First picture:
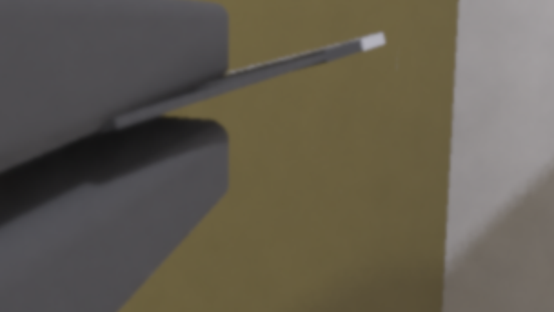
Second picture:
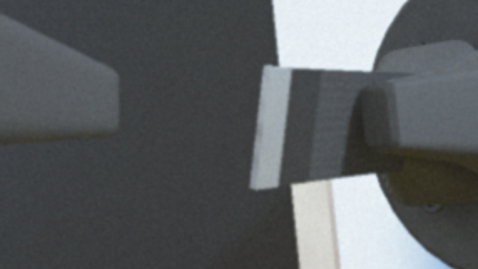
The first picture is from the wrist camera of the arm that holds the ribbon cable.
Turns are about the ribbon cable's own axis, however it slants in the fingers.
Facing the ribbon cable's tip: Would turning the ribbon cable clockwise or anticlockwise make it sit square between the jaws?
Anticlockwise
